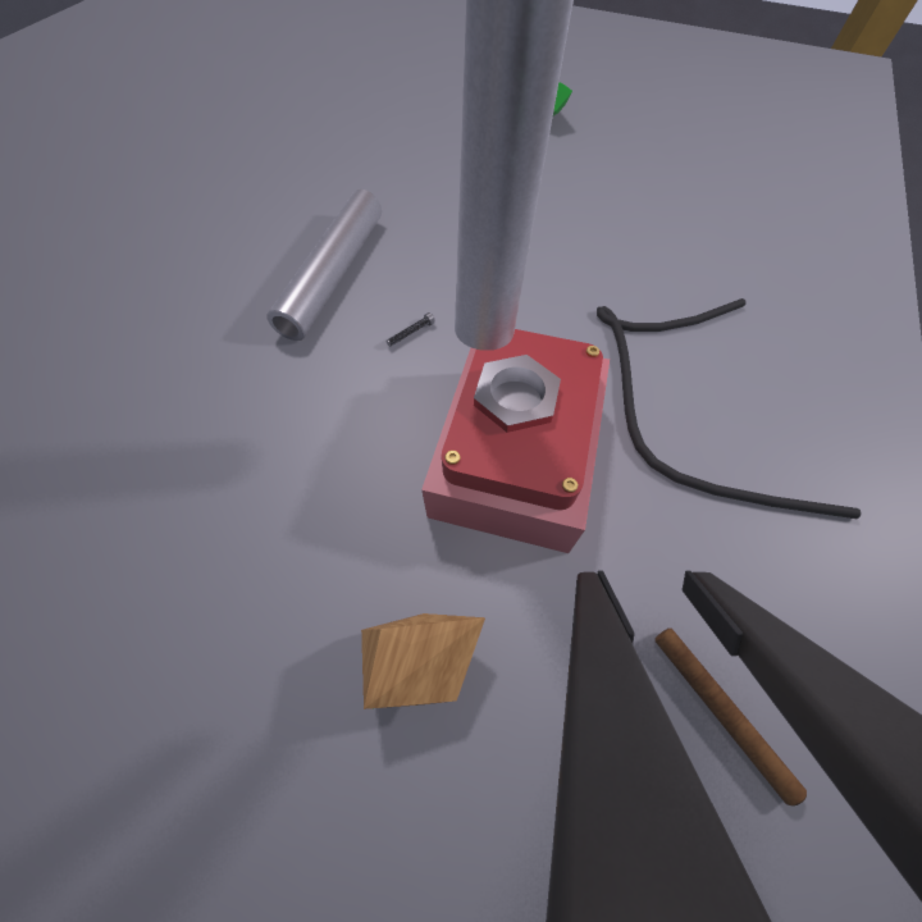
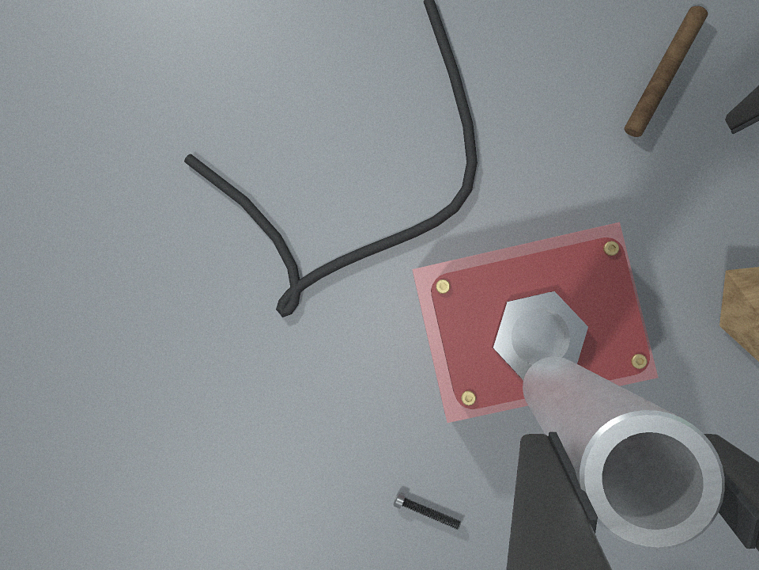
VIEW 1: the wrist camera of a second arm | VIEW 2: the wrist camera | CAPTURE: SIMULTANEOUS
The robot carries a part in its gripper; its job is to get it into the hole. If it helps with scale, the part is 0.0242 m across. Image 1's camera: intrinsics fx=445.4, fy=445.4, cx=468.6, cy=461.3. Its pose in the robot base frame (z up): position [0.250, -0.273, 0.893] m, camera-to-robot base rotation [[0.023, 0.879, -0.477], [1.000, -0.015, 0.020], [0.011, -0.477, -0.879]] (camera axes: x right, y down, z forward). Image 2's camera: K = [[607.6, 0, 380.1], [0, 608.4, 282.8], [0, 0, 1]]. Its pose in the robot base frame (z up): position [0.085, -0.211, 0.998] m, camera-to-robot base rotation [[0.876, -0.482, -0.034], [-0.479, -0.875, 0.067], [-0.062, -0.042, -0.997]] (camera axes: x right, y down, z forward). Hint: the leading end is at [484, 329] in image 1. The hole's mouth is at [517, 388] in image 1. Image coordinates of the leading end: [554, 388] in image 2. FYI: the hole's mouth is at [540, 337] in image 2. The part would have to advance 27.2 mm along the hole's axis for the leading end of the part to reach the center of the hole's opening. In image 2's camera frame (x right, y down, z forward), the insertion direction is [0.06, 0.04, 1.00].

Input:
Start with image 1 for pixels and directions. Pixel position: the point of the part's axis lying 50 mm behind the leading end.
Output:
[497, 202]
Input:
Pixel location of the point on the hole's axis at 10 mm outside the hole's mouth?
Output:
[520, 373]
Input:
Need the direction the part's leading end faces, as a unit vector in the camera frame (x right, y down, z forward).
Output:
[-0.06, 0.54, 0.84]
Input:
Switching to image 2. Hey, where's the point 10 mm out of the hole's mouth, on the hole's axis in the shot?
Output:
[545, 338]
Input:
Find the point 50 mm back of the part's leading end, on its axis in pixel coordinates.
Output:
[576, 409]
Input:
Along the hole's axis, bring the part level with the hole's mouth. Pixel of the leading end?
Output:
[540, 379]
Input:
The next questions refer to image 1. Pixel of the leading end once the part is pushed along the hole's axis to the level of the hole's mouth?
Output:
[481, 373]
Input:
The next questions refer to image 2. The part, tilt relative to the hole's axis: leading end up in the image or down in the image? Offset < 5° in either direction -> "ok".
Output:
ok
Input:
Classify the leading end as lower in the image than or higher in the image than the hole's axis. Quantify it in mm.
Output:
Lower, 18 mm
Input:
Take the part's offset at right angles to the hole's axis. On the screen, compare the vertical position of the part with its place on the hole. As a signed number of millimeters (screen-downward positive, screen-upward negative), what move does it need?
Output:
-18 mm
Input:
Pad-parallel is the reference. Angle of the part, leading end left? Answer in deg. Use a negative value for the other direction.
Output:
-9
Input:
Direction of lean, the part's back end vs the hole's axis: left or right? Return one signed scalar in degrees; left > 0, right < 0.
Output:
5
